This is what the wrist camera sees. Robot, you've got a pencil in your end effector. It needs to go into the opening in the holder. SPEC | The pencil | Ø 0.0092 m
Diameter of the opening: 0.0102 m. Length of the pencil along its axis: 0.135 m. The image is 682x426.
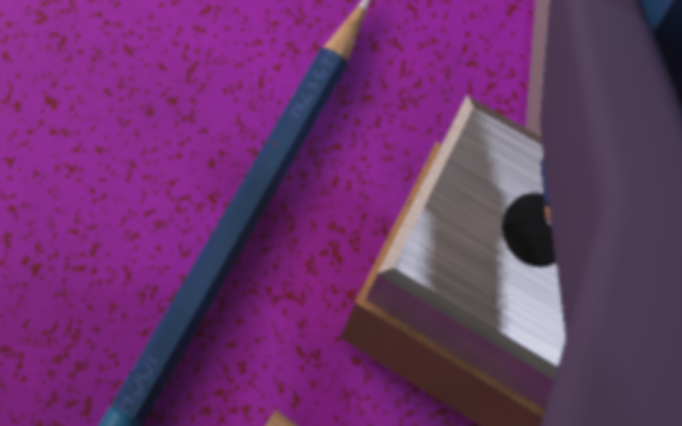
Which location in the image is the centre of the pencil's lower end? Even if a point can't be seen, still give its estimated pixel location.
[551, 222]

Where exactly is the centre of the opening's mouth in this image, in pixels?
[537, 229]

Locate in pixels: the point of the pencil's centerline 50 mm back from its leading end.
[631, 105]

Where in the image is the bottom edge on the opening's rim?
[539, 267]

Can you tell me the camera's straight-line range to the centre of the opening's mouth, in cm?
17.9 cm

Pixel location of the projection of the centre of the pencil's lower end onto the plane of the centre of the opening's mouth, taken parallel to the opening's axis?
[523, 243]

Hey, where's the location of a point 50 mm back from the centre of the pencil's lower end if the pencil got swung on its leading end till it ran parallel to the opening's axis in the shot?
[656, 139]

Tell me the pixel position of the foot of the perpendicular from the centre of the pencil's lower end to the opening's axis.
[565, 206]

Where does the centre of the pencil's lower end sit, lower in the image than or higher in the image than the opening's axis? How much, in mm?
Lower, 1.9 mm

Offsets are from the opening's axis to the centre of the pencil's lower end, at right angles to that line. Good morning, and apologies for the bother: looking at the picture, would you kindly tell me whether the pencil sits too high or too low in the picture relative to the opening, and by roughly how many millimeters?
Too low, by 1.9 mm

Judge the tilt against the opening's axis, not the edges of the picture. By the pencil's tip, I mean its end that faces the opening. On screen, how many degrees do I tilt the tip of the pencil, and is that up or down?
3°, up

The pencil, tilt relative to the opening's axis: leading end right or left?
Right
